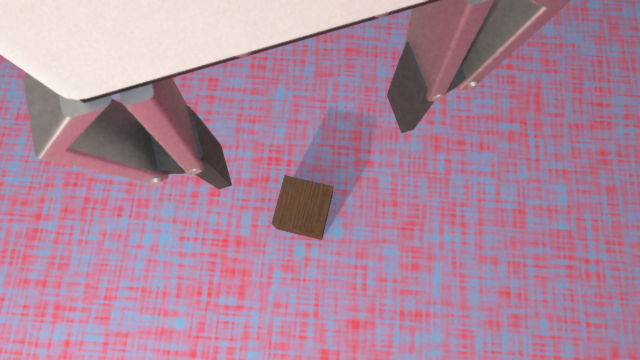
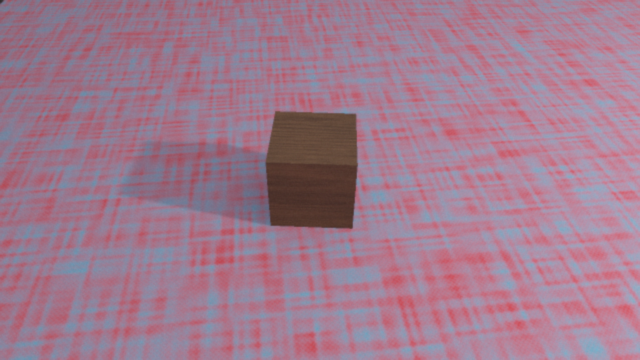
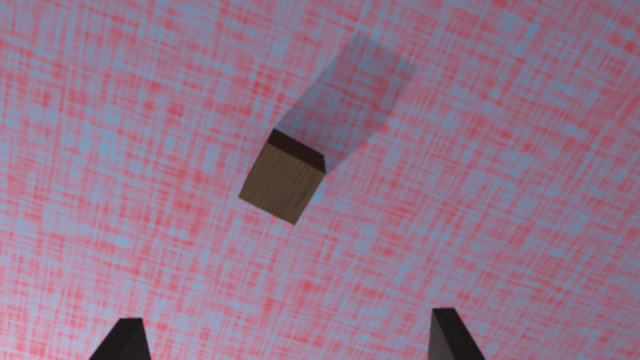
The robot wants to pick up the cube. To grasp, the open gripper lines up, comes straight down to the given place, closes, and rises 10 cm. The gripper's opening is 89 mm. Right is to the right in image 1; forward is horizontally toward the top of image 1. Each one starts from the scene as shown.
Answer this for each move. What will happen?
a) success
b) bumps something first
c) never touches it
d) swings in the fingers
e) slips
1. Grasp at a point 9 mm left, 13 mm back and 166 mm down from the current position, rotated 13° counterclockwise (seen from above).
a
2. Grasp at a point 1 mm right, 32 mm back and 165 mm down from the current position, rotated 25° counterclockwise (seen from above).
e
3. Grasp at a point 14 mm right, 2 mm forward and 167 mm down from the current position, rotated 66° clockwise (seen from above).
e
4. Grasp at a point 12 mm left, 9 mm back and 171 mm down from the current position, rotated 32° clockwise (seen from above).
a
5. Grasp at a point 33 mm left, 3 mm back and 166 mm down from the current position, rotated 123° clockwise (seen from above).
a
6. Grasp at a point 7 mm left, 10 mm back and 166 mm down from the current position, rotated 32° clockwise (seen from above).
a
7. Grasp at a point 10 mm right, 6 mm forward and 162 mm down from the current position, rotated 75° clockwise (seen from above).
e
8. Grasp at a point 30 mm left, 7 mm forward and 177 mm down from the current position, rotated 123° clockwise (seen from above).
a
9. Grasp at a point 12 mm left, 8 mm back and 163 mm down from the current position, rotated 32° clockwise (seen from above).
a
